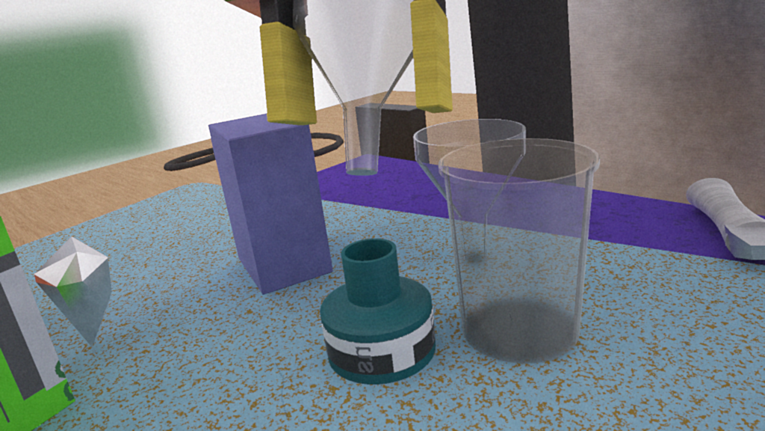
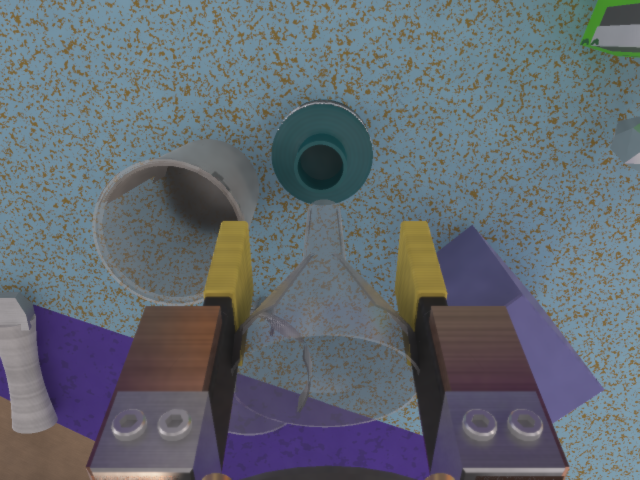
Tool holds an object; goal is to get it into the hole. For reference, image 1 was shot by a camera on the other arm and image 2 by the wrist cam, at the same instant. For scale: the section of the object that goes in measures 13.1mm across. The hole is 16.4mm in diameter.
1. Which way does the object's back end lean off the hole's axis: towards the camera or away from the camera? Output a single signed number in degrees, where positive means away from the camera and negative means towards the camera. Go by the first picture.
28
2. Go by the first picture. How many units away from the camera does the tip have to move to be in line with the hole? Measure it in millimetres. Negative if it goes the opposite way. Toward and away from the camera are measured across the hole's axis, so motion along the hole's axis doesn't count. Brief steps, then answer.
The first picture: tip at (361, 172), hole at (368, 249)
The second picture: tip at (323, 211), hole at (320, 167)
Let g be the gap along the axis, d the offset away from the first picture's camera, and s the offset to the right in the first picture
s ≈ 1.2 mm
In the first picture it looks 26.1 mm out along the axis: 0.91 g + 0.42 d = 26.1
In the second picture it looks 13.6 mm out along the axis: 0.21 g + 0.87 d + 0.44 s = 13.6
Solving: g = 24.5 mm, d = 9.1 mm
So: -9.1
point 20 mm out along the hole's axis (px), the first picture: (361, 194)
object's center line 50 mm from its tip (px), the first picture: (362, 31)
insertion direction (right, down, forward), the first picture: [0.11, 0.92, 0.36]
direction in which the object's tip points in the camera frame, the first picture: [0.00, 0.99, -0.12]
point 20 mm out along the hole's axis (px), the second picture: (318, 180)
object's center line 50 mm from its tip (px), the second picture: (324, 346)
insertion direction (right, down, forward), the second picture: [0.03, -0.33, 0.94]
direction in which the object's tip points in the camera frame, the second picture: [0.00, -0.74, 0.67]
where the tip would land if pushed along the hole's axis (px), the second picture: (325, 191)
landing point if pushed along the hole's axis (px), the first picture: (370, 238)
